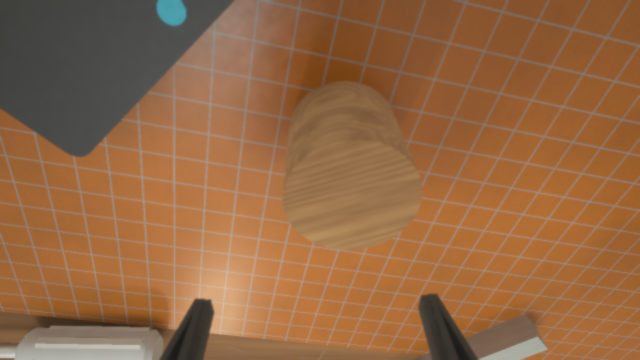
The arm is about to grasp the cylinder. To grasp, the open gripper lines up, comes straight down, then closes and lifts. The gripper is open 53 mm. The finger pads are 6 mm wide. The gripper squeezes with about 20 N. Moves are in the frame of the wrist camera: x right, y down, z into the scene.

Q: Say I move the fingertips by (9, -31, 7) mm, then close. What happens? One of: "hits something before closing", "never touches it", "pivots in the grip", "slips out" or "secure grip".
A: secure grip
